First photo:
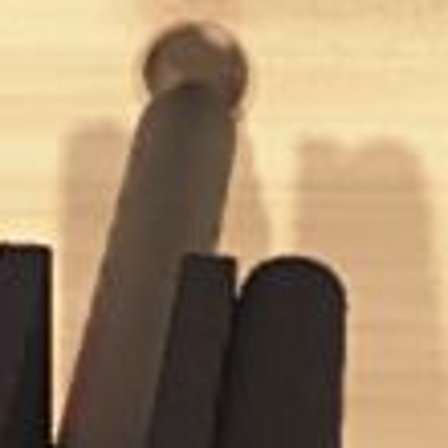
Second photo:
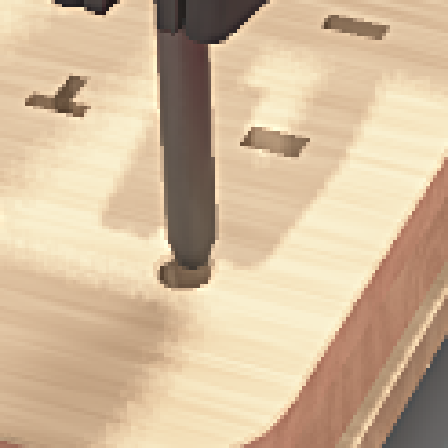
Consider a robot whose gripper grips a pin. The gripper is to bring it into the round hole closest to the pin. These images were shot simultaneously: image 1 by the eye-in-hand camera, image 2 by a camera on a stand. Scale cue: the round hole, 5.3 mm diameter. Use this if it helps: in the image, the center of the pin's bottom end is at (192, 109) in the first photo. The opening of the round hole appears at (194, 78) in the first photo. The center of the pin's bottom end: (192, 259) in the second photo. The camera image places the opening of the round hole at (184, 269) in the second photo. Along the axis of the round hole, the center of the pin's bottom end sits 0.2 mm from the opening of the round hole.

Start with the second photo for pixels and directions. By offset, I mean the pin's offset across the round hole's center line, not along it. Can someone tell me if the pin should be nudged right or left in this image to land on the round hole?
It should be nudged left.

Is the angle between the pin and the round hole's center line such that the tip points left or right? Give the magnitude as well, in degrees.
0°

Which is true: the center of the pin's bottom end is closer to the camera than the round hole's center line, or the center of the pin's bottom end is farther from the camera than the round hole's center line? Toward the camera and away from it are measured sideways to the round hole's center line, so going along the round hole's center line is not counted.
farther

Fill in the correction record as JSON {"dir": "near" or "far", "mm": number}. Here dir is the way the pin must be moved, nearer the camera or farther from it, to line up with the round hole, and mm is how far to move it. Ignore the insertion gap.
{"dir": "near", "mm": 1.4}
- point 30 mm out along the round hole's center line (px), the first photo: (121, 385)
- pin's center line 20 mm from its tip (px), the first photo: (149, 305)
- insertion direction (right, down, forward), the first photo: [0.08, -0.28, 0.96]
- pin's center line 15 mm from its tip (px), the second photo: (186, 133)
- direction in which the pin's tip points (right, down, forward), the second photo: [-0.03, 0.79, 0.62]
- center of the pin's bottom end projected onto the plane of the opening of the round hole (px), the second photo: (192, 261)
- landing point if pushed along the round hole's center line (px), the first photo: (193, 107)
